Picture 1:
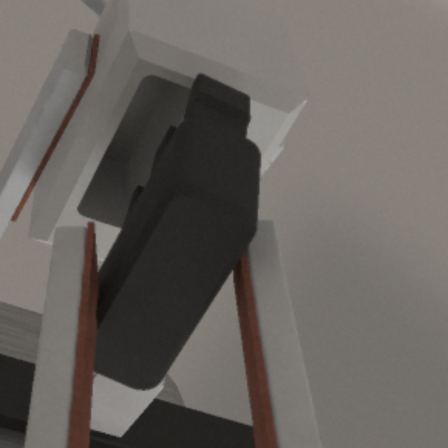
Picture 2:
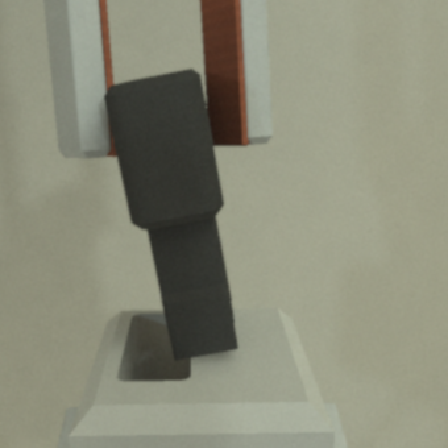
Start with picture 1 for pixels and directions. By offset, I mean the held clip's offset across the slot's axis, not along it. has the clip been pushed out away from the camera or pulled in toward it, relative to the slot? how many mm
pulled in toward the camera, 1.2 mm

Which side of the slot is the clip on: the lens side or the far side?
the lens side

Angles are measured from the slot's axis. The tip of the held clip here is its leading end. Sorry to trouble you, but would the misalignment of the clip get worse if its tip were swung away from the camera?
Yes

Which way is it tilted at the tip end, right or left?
right

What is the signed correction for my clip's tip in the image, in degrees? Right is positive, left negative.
-9°

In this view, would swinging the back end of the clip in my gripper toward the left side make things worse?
Yes

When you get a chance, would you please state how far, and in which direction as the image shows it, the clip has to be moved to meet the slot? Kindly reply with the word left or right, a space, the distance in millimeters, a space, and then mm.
left 7.6 mm

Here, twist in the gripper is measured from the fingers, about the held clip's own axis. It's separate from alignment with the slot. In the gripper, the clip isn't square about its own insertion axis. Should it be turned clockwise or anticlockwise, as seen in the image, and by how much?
anticlockwise, 26°

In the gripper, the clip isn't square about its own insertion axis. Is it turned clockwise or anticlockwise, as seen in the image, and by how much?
clockwise, 26°

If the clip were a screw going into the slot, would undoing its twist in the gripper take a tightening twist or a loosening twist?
It would take a loosening twist of 26 degrees.
